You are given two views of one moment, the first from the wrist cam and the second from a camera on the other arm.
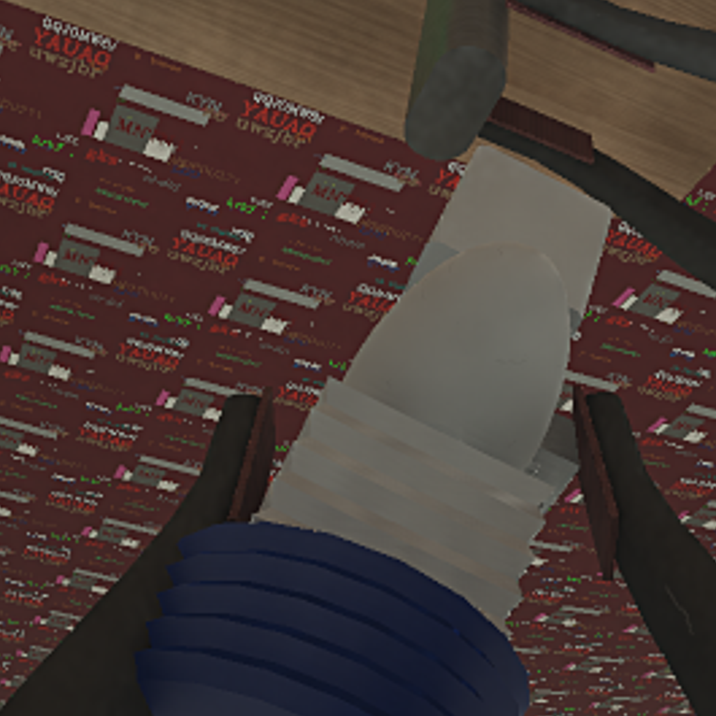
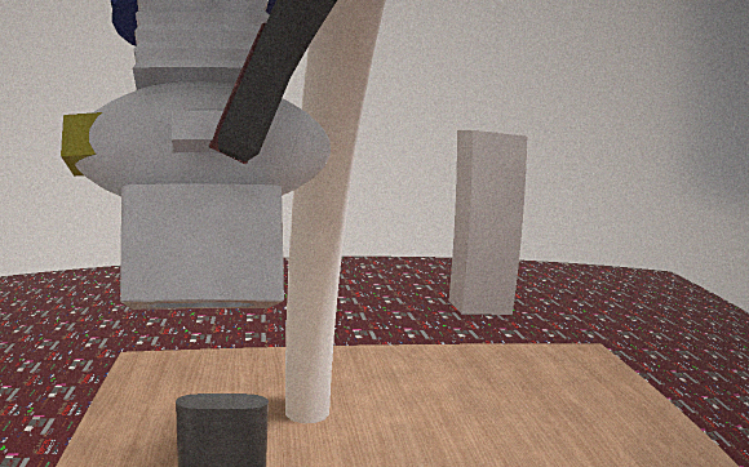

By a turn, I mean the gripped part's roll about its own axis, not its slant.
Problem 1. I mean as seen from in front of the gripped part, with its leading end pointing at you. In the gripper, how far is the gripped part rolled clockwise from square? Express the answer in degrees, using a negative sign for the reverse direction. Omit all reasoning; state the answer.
-21
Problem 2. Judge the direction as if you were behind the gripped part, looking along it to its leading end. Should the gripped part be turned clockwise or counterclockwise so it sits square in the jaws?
counterclockwise
